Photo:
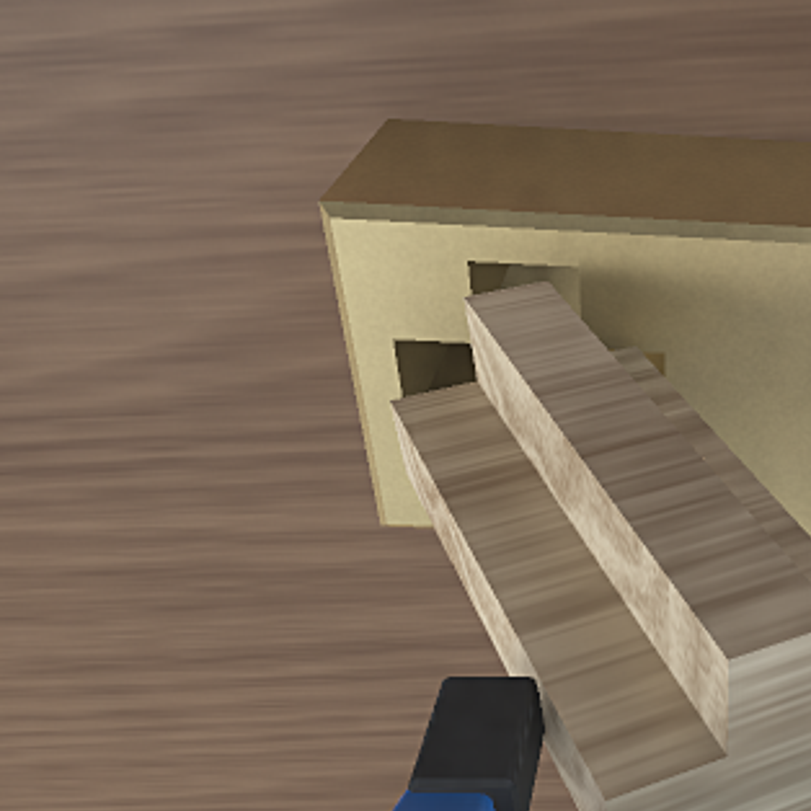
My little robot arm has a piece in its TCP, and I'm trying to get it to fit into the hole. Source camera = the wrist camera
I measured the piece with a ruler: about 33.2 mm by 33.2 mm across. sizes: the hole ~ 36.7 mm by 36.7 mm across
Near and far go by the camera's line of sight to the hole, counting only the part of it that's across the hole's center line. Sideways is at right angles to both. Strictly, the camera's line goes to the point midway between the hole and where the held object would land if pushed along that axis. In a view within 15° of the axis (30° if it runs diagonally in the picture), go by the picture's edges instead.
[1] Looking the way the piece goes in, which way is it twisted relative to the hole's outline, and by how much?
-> Counterclockwise, 3°

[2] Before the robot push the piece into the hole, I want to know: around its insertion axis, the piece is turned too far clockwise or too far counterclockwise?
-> Too far counterclockwise

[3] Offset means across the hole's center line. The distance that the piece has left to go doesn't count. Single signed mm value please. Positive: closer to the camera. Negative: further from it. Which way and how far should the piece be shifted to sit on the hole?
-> -1.9

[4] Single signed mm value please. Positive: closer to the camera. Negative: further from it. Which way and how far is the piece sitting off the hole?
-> 1.9

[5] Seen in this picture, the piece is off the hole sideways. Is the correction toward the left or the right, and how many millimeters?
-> Toward the right, 0.7 mm

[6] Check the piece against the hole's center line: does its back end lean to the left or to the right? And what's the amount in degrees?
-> Right, 26°

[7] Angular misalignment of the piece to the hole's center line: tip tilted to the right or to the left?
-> Left

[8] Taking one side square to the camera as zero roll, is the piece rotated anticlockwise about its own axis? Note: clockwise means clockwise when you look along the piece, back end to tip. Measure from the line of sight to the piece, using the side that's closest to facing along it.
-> No

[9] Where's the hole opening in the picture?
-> (533, 394)

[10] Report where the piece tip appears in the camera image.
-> (522, 408)

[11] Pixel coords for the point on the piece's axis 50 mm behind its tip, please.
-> (678, 631)

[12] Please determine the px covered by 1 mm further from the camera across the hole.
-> 6.3

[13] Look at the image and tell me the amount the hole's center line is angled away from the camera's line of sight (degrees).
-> 30°

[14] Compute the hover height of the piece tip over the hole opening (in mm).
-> 7.9 mm

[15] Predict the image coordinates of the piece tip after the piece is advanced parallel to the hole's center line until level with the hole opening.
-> (531, 380)

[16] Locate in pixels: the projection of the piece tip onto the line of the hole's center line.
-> (524, 422)
